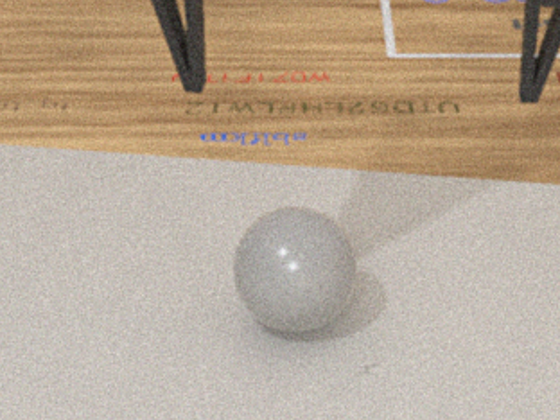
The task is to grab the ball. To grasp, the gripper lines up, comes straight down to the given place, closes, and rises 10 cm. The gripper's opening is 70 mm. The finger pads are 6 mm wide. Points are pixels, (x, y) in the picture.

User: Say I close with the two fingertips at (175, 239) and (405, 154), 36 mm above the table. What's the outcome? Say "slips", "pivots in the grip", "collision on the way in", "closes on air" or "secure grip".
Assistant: closes on air
